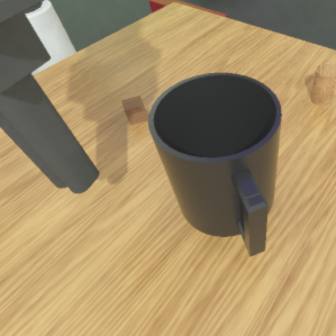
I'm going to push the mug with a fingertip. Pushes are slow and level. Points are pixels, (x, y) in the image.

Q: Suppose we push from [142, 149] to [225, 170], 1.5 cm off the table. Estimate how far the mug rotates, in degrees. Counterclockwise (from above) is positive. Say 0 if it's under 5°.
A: -15
